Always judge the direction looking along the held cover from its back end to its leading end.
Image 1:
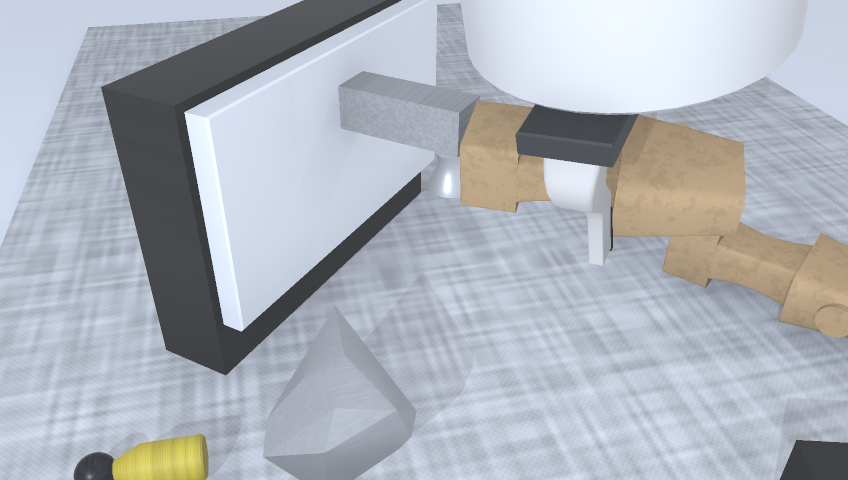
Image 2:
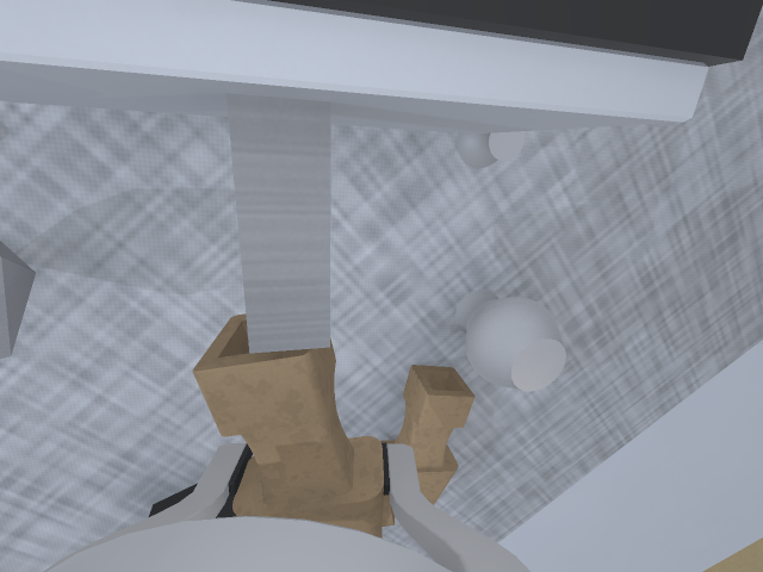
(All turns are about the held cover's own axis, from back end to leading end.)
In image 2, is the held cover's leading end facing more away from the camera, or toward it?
toward
